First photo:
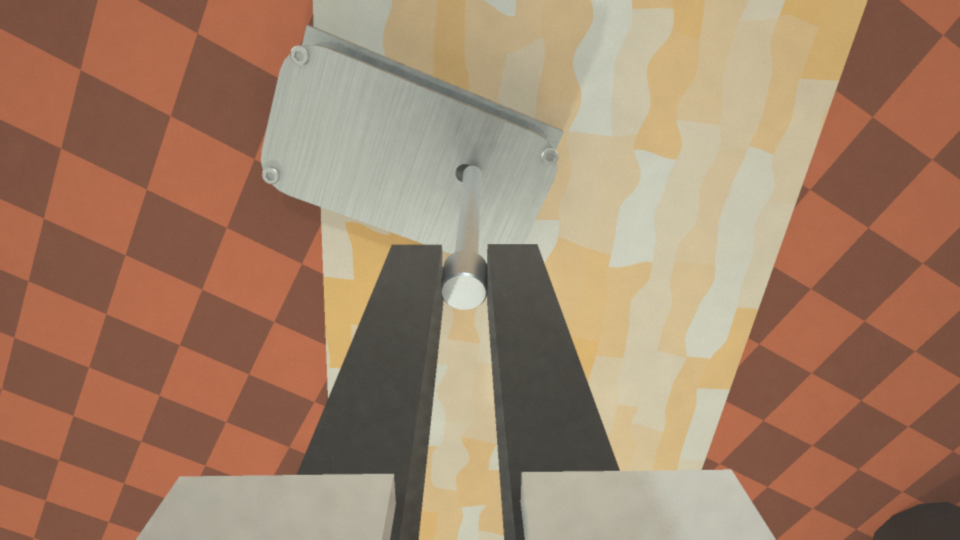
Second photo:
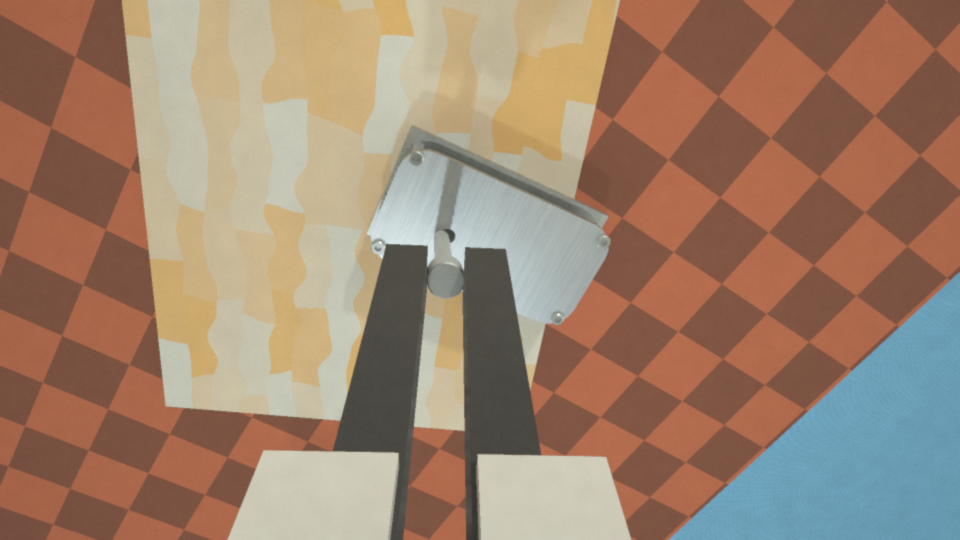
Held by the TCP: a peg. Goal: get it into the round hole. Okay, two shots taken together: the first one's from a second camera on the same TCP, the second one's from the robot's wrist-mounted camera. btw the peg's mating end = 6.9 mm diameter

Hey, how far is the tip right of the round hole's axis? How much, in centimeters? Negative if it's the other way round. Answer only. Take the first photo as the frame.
0.29
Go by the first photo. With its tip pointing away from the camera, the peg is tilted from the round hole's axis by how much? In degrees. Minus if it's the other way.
-10
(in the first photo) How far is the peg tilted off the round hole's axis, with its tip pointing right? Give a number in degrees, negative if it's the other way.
1
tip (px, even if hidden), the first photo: (472, 173)
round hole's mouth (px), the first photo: (464, 173)
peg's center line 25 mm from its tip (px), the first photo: (470, 206)
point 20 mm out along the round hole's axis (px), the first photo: (463, 189)
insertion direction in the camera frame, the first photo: [-0.01, -0.43, 0.90]
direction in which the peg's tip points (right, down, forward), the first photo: [0.02, -0.58, 0.81]
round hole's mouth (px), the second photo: (447, 236)
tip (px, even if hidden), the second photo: (441, 237)
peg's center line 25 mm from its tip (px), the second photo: (442, 249)
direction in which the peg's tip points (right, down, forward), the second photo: [-0.09, -0.25, 0.96]
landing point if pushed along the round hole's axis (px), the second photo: (441, 236)
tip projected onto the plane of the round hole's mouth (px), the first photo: (472, 172)
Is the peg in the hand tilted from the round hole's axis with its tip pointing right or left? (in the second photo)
left
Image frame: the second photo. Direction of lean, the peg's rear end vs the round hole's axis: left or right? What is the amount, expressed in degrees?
2° right
